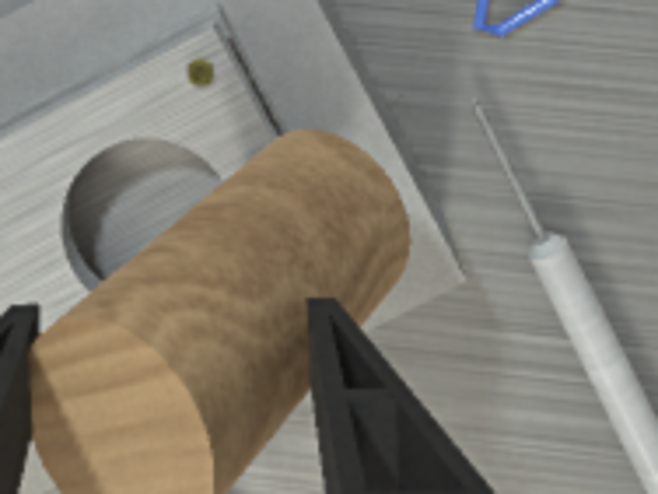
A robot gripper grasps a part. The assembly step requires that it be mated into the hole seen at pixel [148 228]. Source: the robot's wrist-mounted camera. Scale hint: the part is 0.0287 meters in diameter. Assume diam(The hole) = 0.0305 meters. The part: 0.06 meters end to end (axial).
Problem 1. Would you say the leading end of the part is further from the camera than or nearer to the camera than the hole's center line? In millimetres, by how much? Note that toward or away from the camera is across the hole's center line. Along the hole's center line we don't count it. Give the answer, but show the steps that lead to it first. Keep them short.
Tip at x=327, y=216, hole at x=148, y=228
Gap along the axis ≈ 9.5 mm
Pushed straight in, it lands at x=325, y=195
Its miss has a component of 55.5 px nearer to the camera
Scale that way ≈ 5.94 px/mm
Offset = 55.5 / 5.94 = 9.3 mm
Answer: 9.3 mm nearer

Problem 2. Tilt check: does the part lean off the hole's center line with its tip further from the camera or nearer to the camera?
Nearer

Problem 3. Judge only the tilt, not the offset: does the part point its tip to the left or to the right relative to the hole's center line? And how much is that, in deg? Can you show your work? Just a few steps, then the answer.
Tip at x=327, y=216
50 mm back along its center line: x=159, y=385
If it were straight, that would be at x=340, y=366
The difference has a component of 178.0 px to the left
At about 7.97 px/mm, that's 178.0 / 7.97 = 22.3 mm
Its rear end leans asin(22.3 / 50) = 26° that way, so its tip points to the right
Answer: 26 degrees right

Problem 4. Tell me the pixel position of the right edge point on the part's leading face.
x=409, y=250

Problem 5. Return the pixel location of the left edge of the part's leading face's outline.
x=249, y=185

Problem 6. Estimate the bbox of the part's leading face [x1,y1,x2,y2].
[250, 129, 409, 303]

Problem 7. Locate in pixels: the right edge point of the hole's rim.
x=237, y=240

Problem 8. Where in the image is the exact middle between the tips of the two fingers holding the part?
x=174, y=345

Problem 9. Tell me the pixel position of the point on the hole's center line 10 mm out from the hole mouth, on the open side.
x=142, y=251

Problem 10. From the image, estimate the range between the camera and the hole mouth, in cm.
24.0 cm

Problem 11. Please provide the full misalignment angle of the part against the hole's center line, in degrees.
29
